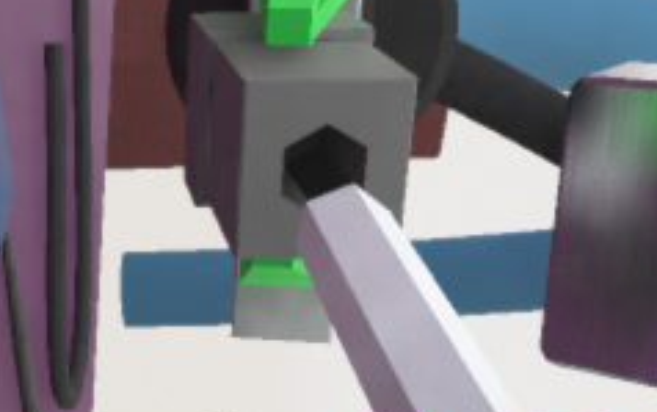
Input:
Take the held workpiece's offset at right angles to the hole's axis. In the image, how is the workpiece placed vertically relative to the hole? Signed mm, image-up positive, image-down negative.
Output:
-4 mm

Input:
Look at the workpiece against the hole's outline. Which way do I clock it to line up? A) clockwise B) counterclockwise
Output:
B

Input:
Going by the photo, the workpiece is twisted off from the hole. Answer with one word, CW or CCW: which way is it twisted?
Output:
CW

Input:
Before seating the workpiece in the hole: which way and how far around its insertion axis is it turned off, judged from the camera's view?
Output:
clockwise 7°

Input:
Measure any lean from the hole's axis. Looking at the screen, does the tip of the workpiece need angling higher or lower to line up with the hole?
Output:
Lower
